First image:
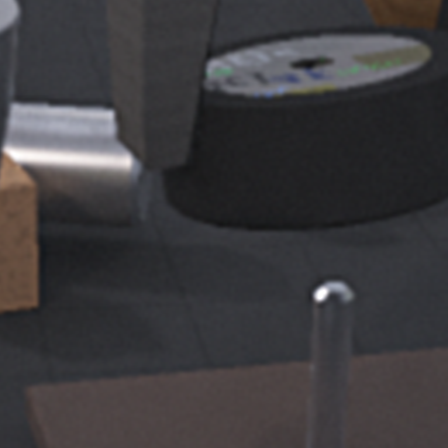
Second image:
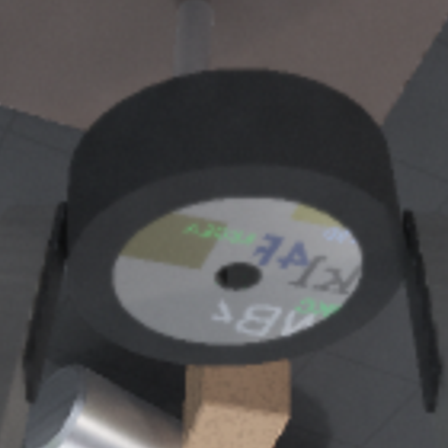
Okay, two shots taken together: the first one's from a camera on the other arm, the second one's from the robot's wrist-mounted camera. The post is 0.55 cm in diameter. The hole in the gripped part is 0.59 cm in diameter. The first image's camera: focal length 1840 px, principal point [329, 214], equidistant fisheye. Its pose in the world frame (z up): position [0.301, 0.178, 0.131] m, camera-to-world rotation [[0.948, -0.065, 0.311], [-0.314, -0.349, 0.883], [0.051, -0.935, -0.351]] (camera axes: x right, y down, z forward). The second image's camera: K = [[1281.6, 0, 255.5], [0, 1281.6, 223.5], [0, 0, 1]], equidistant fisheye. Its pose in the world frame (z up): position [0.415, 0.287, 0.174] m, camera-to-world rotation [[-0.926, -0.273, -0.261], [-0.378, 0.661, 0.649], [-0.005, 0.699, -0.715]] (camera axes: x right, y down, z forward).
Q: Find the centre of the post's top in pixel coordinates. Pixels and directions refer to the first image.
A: [334, 287]

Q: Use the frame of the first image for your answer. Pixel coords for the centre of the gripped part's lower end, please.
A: [324, 180]

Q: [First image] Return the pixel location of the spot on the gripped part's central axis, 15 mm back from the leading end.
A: [312, 69]

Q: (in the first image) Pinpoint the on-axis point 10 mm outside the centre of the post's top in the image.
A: [338, 219]

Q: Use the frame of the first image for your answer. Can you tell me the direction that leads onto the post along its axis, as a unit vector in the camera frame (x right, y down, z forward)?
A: [-0.05, 0.94, 0.35]

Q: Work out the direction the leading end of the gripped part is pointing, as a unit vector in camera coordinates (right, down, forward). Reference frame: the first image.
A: [0.10, 0.95, 0.30]

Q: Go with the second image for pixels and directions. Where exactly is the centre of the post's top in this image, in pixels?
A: [188, 113]

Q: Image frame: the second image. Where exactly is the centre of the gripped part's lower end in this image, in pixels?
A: [229, 178]

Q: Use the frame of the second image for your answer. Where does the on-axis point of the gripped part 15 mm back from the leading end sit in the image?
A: [237, 271]

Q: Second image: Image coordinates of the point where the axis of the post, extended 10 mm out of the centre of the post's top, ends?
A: [184, 159]

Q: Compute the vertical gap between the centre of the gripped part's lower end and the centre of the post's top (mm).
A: 18.0 mm

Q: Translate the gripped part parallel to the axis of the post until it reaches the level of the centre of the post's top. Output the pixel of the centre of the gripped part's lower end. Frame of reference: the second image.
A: [232, 92]

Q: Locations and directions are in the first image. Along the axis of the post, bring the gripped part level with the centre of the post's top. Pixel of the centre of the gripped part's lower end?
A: [317, 306]

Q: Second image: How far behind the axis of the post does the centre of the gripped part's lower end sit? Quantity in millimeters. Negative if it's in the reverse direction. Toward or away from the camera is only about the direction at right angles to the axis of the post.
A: -4.2

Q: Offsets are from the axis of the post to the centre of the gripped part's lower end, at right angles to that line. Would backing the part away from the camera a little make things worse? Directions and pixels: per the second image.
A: No

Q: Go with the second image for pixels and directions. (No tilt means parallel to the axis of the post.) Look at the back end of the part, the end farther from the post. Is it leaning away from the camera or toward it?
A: Away

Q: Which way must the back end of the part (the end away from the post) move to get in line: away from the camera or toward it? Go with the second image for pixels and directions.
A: Toward it

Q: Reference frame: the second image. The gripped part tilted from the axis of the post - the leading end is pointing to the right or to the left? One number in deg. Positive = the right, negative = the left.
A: -5
